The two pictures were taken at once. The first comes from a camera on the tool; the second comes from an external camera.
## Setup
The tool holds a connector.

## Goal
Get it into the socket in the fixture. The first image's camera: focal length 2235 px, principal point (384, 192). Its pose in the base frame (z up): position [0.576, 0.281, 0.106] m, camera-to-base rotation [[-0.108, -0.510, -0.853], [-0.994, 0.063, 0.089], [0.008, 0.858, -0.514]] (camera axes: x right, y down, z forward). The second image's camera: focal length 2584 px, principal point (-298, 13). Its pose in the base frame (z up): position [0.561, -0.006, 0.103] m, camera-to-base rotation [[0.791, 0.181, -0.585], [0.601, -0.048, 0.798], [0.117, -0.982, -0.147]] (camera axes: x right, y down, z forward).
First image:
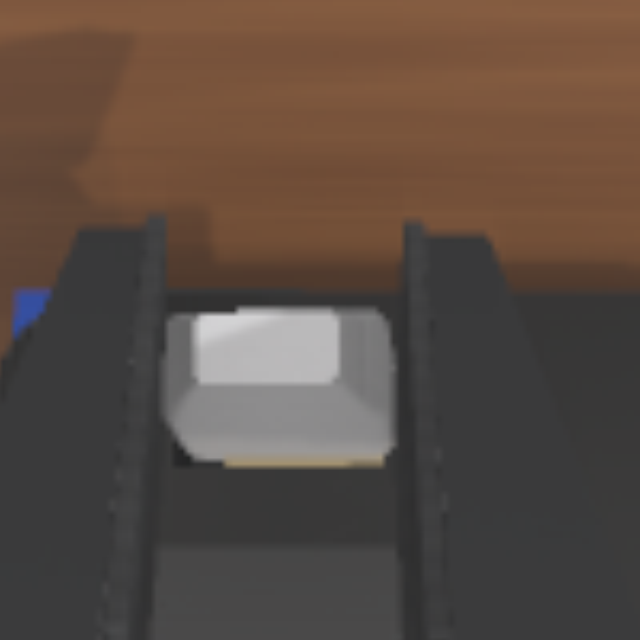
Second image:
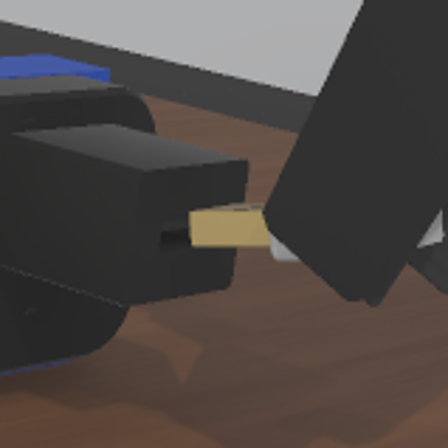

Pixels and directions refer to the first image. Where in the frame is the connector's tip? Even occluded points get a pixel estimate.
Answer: (304, 437)
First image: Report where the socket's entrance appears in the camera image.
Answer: (251, 437)
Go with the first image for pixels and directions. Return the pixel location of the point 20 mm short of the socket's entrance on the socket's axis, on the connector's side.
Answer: (244, 321)
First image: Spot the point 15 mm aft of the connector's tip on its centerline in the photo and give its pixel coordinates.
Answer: (287, 396)
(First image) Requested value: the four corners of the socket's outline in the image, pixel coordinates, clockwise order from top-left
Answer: (173, 408), (331, 408), (331, 467), (170, 467)
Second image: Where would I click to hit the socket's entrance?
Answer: (187, 231)
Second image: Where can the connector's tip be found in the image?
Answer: (212, 224)
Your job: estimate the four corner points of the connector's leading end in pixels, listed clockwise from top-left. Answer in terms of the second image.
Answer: (188, 211), (233, 204), (235, 237), (190, 246)
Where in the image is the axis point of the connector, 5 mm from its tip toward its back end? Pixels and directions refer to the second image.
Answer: (246, 224)
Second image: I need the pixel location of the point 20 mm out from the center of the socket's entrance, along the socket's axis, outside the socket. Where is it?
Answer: (316, 269)
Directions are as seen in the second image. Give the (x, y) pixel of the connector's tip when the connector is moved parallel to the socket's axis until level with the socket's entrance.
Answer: (172, 213)
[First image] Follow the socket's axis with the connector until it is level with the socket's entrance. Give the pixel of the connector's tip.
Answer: (305, 471)
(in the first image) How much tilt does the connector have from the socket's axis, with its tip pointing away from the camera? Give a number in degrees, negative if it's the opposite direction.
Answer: 13
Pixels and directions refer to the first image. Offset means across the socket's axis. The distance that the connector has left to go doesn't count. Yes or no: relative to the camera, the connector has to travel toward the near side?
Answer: No
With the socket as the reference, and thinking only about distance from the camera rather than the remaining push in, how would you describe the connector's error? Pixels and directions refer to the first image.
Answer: Closer to the camera than the target
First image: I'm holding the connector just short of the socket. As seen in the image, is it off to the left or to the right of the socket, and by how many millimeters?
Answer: To the right, 4.1 mm
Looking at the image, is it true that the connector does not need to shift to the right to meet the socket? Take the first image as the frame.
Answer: Yes
